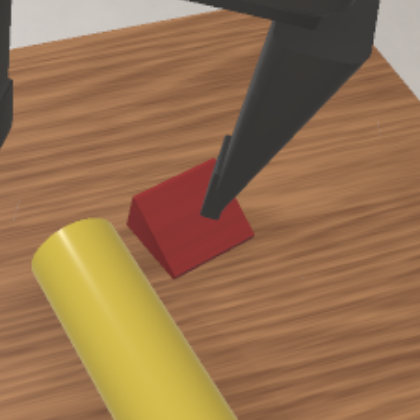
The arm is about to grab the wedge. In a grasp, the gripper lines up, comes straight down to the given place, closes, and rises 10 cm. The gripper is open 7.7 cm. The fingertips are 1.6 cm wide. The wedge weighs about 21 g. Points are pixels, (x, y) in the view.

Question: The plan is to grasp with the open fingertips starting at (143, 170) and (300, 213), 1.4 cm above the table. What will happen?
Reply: It slips out of the fingers as they lift.
